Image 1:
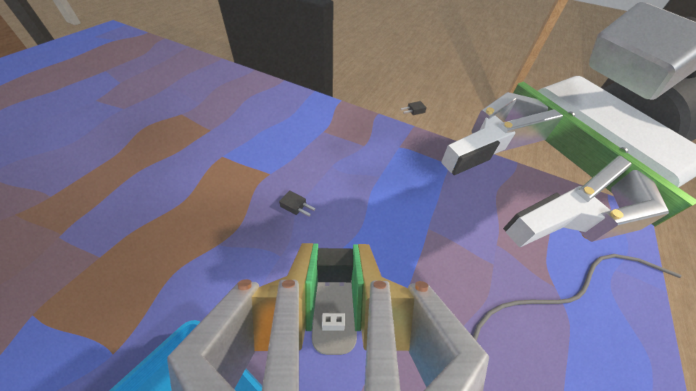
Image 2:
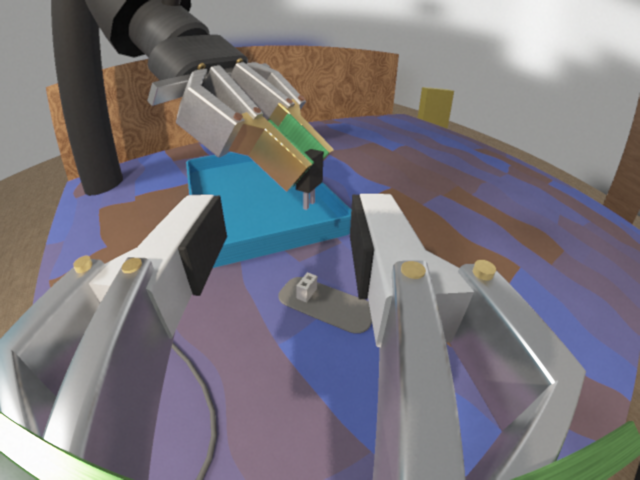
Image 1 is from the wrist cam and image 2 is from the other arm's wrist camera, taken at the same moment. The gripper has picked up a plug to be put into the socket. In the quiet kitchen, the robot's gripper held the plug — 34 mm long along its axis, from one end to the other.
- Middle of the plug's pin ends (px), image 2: (309, 205)
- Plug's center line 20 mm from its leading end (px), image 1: (335, 268)
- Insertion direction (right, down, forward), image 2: [-0.04, 0.80, 0.59]
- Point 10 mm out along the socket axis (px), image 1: (333, 314)
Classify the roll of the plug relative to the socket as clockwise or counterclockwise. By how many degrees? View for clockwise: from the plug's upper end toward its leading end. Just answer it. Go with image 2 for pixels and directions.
0°
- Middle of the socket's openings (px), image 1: (333, 319)
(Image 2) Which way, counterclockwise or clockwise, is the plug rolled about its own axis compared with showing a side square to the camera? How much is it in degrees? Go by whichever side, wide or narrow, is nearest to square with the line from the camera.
28° clockwise
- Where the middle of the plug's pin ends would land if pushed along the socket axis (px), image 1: (333, 318)
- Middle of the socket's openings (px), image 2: (307, 280)
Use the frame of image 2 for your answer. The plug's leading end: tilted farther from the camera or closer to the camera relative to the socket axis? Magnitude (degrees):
0°
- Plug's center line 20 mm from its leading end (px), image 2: (309, 176)
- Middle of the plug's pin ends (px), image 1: (334, 283)
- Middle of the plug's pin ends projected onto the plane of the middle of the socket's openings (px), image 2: (307, 280)
